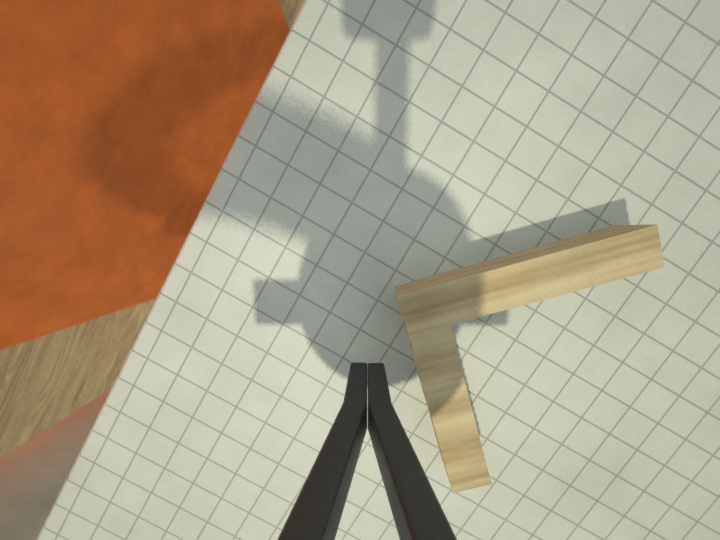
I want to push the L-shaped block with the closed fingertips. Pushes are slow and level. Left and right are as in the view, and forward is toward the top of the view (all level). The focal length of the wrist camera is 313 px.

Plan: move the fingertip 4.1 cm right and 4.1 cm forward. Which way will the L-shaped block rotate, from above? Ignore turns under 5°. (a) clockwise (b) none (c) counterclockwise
a
